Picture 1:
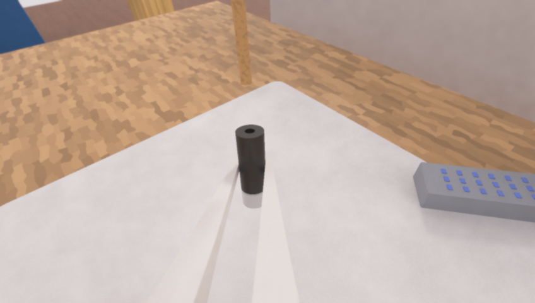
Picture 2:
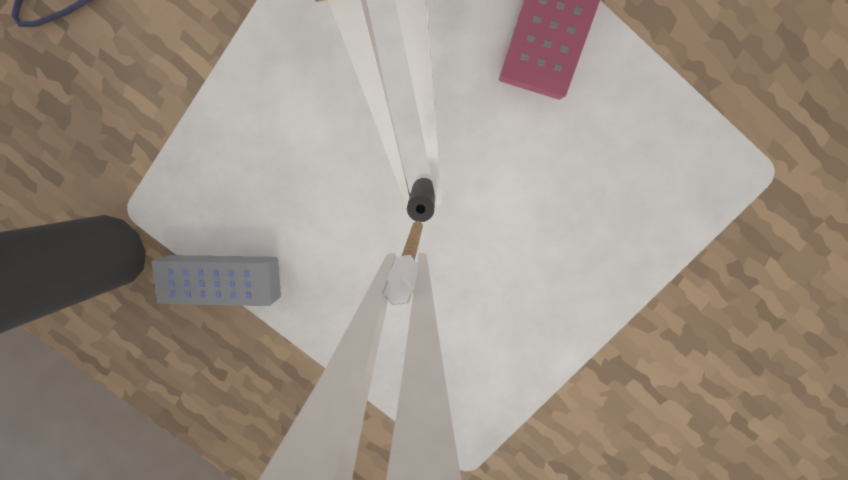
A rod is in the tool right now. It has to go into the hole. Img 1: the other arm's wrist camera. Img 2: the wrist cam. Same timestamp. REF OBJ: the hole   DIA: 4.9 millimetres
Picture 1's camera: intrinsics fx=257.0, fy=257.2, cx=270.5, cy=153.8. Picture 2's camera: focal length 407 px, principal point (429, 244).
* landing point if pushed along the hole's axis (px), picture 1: (249, 130)
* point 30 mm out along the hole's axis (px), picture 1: (245, 64)
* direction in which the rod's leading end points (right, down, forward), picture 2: [0.05, -0.29, 0.96]
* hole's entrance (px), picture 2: (420, 209)
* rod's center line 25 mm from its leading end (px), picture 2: (412, 242)
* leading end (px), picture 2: (417, 226)
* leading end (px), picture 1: (246, 82)
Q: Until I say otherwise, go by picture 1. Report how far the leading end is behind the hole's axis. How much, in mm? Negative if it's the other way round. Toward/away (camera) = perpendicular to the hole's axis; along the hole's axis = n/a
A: 0.0
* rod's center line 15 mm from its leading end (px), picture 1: (242, 45)
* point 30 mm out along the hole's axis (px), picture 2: (416, 232)
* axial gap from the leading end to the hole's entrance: 22.6 mm
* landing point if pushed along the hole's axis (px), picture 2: (420, 209)
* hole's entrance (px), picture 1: (249, 130)
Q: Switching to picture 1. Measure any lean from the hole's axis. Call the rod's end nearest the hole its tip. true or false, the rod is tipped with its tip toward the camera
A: false
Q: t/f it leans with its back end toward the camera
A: true
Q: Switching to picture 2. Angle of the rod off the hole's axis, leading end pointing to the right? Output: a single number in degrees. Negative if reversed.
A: 2
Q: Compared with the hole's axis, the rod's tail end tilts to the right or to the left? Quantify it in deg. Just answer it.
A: left, 2°
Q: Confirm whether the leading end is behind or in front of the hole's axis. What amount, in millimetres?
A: 0.0 mm
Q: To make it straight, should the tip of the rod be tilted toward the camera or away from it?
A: The tip should be tilted 7° toward the camera.
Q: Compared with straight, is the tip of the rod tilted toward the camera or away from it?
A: The tip is tilted 7° away from the camera.
